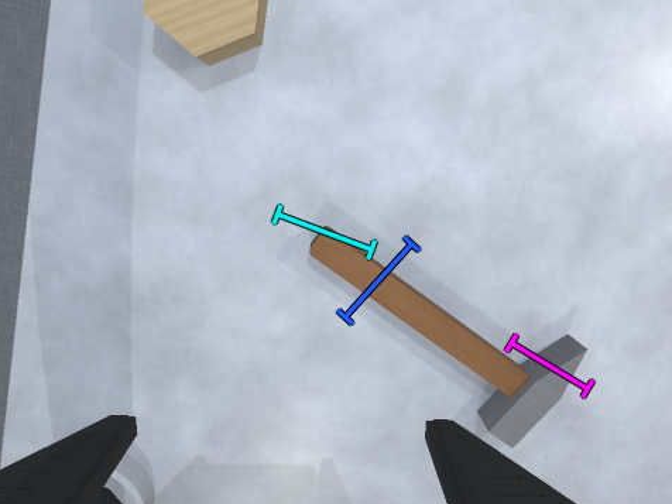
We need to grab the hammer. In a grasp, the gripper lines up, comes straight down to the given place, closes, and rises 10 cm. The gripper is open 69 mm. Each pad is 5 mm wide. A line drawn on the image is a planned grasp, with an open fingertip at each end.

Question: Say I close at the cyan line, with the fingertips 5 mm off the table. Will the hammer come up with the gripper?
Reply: No
